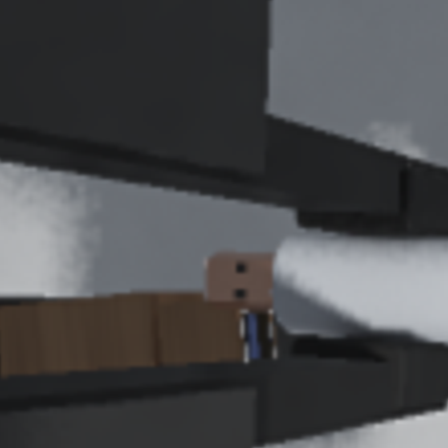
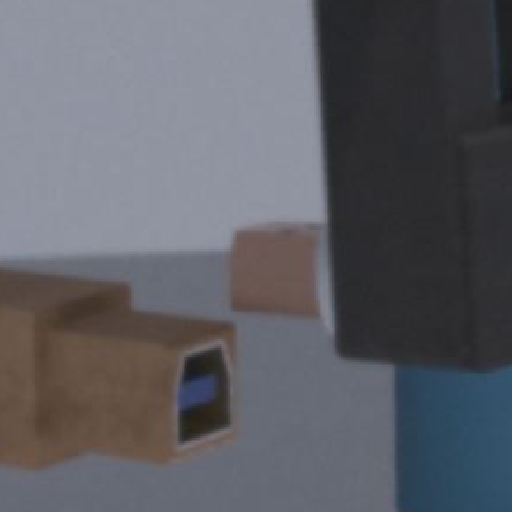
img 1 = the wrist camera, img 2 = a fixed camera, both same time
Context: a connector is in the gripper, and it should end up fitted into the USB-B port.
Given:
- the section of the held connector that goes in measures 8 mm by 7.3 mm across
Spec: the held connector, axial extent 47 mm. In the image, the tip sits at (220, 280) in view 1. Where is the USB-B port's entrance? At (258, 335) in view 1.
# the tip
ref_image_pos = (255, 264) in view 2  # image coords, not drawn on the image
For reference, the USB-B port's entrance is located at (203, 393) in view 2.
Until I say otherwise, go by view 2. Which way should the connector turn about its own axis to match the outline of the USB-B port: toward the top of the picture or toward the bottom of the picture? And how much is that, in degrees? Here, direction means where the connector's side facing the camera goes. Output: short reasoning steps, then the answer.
Across its tip, its midline runs from (252, 225) to (258, 304)
Matched to the USB-B port, that would run from (252, 225) to (258, 304)
So it's rolled about 0°
=> 0°
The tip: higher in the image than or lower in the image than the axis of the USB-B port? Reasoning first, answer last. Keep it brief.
Tip at (255, 264), USB-B port at (203, 393)
Gap along the axis ≈ 0.7 mm
Pushed straight in, it lands at (248, 264)
Its miss has a component of 134.1 px toward the top of the picture
Scale that way ≈ 10.99 px/mm
Offset = 134.1 / 10.99 = 12.2 mm
=> higher
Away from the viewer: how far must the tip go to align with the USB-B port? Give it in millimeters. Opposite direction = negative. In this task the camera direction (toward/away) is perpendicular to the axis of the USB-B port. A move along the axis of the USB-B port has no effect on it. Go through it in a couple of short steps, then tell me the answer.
View 2: tip at (255, 264), USB-B port at (203, 393)
View 1: tip at (220, 280), USB-B port at (258, 335)
Let g be the gap along the axis, d the offset away from view 2's camera, and s the offset downward in view 2
s ≈ -12.2 mm
In view 2 it looks 3.1 mm out along the axis: 0.85 g + 0.53 d + 0.01 s = 3.1
In view 1 it looks -8.1 mm across the axis (down is positive): -0.96 d + 0.27 s = -8.1
Solving: g = 0.7 mm, d = 5.0 mm
=> -5.0
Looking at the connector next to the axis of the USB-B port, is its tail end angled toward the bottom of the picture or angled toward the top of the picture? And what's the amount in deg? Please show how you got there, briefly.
Tip at (255, 264)
10 mm back along its center line: (343, 271)
If it were straight, that would be at (352, 275)
The difference has a component of 2.8 px toward the top of the picture
At about 11.22 px/mm, that's 2.8 / 11.22 = 0.2 mm
Its tail end leans asin(0.2 / 10) = 1° that way, so its tip points toward the bottom of the picture
=> 1° up
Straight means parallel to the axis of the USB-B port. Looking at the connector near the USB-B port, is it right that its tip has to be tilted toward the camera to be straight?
Yes
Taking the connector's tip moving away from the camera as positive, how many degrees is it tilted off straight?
9°
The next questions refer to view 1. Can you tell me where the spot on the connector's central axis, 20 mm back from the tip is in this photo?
(348, 286)
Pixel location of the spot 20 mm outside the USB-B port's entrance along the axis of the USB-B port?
(383, 323)
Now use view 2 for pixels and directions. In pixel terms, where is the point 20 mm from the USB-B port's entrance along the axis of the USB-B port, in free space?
(402, 422)
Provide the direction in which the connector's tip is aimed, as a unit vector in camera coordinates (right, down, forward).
[-0.62, -0.01, 0.79]
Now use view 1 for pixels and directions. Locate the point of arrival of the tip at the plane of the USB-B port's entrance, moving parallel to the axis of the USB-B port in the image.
(215, 280)
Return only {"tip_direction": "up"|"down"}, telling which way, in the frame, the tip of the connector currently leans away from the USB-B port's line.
{"tip_direction": "up"}
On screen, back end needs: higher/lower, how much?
Higher, 8°
